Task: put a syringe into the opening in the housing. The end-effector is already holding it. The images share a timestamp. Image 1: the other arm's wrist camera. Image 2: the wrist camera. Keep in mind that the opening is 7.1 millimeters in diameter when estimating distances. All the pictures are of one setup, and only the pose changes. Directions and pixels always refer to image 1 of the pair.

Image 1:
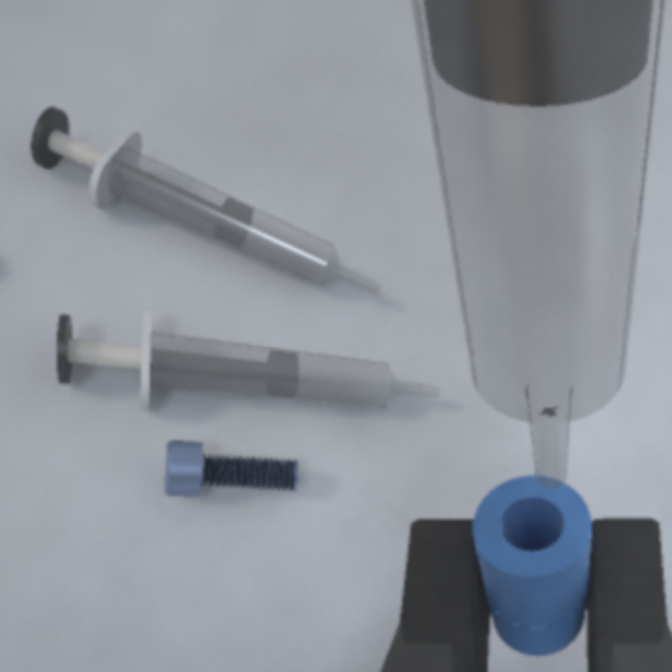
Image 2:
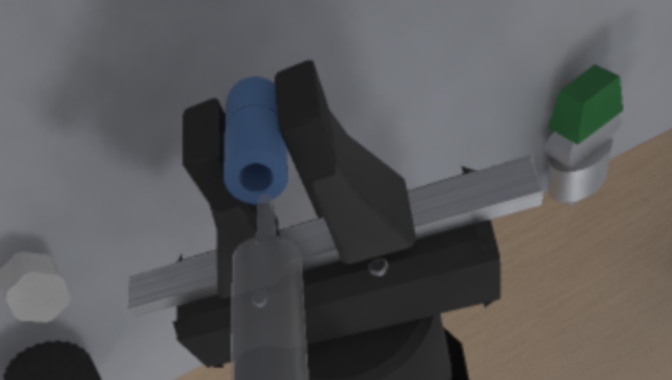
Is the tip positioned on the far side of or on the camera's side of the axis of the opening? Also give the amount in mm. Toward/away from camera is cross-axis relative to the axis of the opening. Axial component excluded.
0 mm

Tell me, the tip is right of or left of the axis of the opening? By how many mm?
2 mm right

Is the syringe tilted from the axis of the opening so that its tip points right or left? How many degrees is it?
0 degrees

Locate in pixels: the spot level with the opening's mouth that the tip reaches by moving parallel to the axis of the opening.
(552, 518)

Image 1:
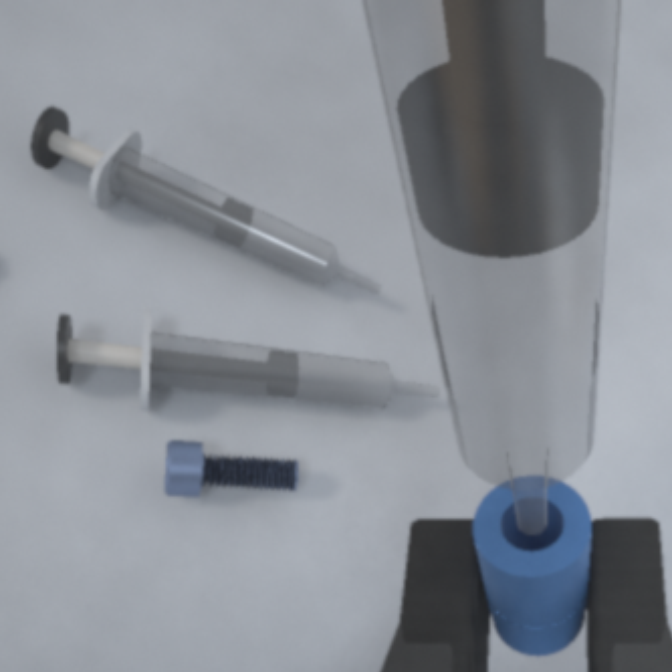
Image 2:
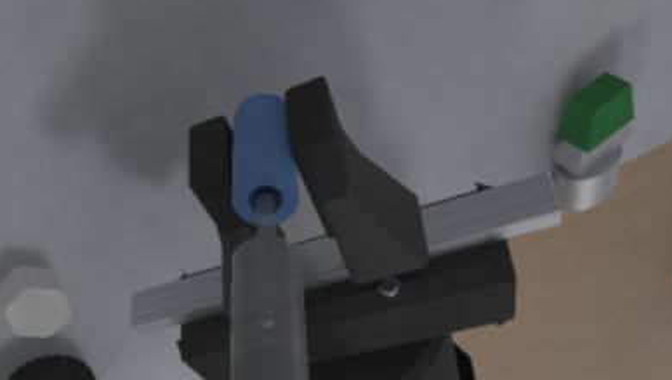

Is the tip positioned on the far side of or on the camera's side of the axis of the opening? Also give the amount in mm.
0 mm

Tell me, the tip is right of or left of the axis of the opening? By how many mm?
0 mm

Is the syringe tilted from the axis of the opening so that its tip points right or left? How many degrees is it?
0 degrees

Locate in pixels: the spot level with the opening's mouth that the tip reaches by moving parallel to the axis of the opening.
(532, 523)

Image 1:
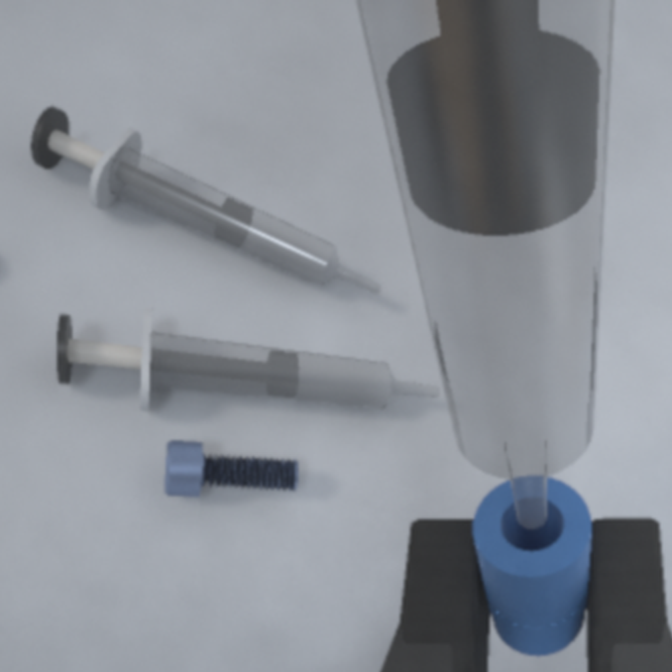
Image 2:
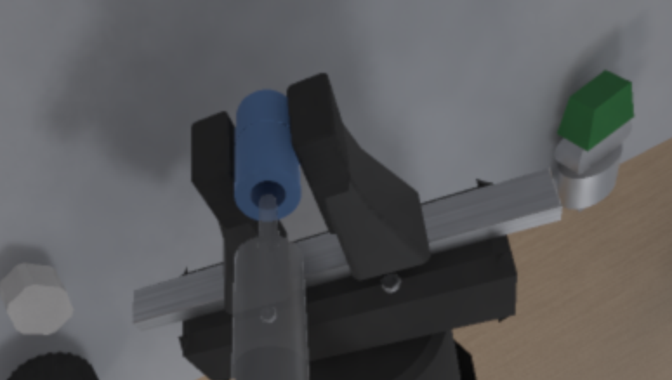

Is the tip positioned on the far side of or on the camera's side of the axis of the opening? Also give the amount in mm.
0 mm

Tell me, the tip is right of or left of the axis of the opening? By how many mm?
0 mm

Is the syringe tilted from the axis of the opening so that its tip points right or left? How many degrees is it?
0 degrees

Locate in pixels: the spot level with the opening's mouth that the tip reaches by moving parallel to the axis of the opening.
(532, 523)

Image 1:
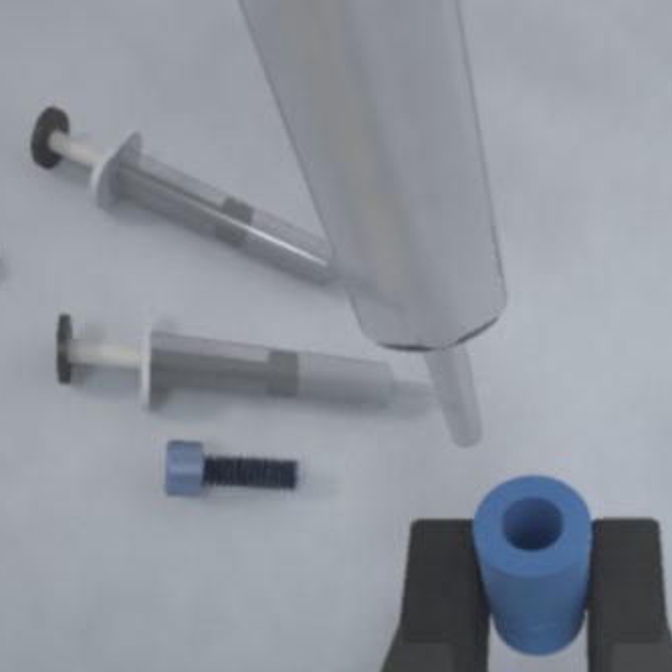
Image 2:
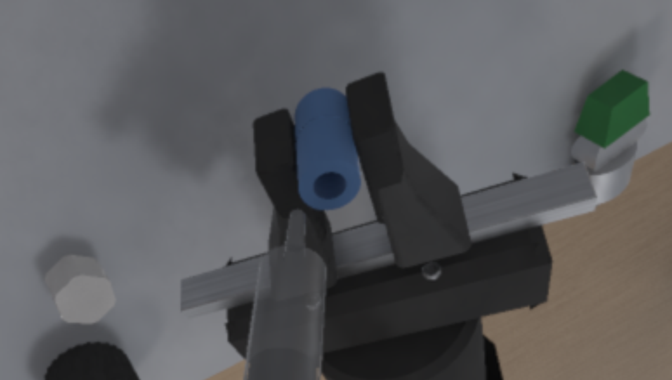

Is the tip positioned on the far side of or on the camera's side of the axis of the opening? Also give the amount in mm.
5 mm to the far side

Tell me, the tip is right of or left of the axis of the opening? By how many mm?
6 mm left

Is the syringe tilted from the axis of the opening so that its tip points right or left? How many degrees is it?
3 degrees right

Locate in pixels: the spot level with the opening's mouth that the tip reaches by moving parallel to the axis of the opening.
(478, 493)

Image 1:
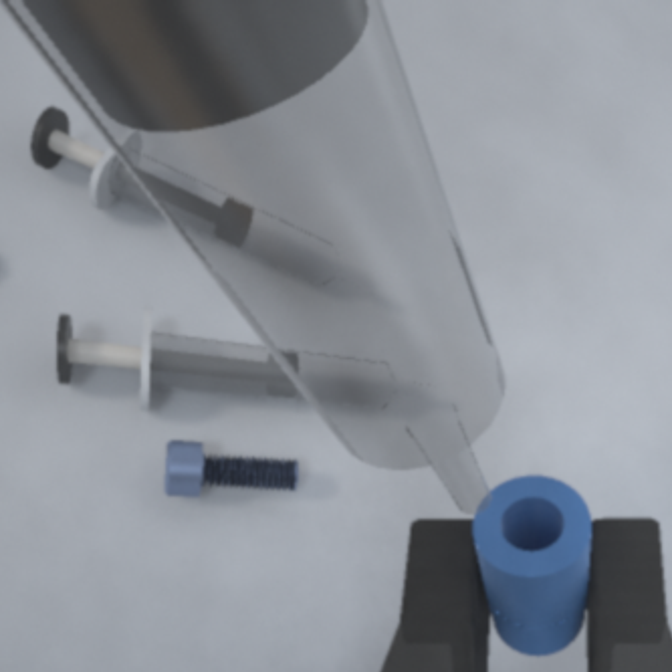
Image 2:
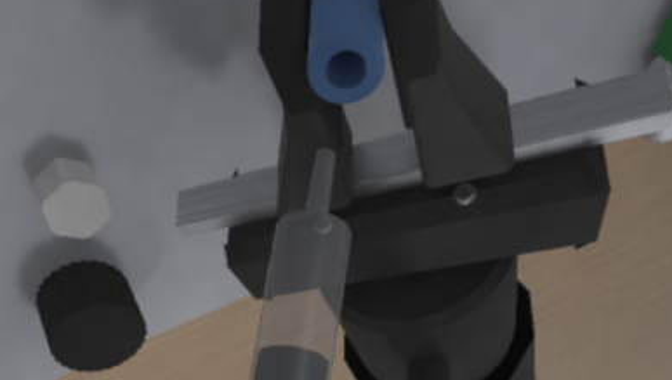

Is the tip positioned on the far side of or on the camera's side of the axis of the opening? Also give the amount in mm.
4 mm to the camera's side

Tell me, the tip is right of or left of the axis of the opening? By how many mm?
5 mm left

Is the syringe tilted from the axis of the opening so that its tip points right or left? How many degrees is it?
9 degrees right

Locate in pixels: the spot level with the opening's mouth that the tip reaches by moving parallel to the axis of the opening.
(487, 564)
